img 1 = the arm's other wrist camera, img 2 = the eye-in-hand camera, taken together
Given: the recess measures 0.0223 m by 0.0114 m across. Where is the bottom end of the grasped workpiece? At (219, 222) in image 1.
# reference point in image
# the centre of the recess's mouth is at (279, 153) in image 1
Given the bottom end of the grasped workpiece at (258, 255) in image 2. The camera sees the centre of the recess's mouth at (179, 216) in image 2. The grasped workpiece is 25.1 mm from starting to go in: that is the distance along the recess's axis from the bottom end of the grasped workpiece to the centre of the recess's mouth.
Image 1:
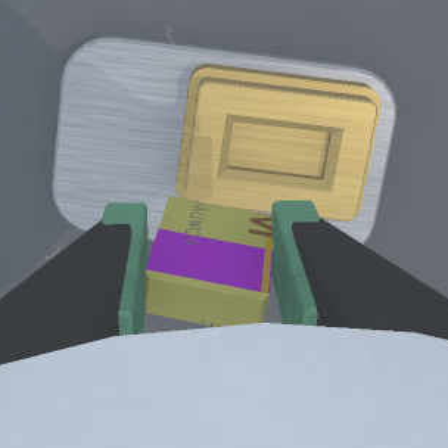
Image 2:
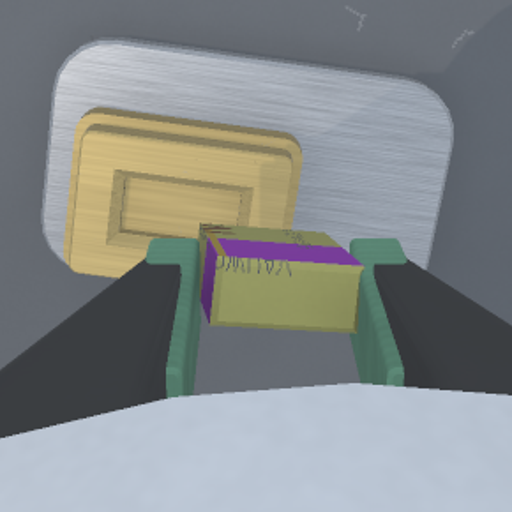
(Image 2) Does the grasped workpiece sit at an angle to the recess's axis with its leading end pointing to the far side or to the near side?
far side

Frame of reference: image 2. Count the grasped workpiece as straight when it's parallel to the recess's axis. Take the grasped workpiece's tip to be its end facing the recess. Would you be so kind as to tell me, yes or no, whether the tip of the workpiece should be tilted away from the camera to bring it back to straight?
No

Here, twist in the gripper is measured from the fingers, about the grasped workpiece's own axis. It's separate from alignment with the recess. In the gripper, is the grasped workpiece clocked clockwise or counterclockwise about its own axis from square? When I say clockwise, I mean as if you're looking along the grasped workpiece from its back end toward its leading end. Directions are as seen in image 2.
clockwise

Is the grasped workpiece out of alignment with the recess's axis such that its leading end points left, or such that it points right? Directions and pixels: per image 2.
left

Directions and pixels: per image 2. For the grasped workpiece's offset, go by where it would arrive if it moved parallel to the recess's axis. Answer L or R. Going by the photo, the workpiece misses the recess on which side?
R

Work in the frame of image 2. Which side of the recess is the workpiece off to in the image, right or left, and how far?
Right, 14.2 mm

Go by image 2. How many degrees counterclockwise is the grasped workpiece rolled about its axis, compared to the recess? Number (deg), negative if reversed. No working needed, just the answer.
1

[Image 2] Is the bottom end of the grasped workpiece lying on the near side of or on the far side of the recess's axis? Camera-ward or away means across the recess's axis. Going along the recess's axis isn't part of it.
near side

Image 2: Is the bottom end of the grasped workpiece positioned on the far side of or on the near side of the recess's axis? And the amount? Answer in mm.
near side, 5.5 mm
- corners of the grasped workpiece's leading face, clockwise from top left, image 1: (174, 197), (270, 215), (265, 246), (170, 228)
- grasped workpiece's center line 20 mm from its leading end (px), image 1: (204, 298)
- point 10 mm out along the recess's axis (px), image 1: (286, 170)
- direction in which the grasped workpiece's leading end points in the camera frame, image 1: [0.17, -0.40, 0.90]
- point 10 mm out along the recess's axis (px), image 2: (174, 239)
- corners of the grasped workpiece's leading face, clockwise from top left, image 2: (204, 227), (317, 236), (312, 281), (198, 274)
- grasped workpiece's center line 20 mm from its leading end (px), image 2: (286, 292)
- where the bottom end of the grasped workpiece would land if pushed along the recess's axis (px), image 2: (256, 195)
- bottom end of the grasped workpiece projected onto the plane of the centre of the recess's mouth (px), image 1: (214, 172)
